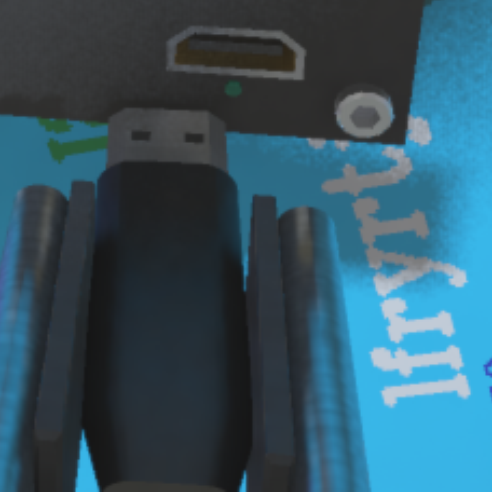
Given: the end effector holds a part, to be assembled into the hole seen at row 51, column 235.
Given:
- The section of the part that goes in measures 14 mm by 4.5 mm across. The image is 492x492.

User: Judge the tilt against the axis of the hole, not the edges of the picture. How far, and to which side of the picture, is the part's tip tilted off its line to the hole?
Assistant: 2° to the left

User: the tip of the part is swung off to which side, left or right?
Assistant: left

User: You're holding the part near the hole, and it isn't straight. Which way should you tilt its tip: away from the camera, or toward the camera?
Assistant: away

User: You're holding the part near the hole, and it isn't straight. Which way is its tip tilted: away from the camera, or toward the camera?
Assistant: toward

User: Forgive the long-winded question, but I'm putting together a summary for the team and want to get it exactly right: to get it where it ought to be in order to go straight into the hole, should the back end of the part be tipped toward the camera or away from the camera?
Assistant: Toward

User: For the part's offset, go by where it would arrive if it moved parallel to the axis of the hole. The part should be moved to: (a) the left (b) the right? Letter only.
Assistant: b

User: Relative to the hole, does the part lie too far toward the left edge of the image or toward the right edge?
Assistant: It lies too far toward the left edge.

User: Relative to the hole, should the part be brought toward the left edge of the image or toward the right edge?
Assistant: It should be brought toward the right edge.

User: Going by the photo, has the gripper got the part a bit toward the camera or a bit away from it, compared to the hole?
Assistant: A bit away from the camera, 9.1 mm.
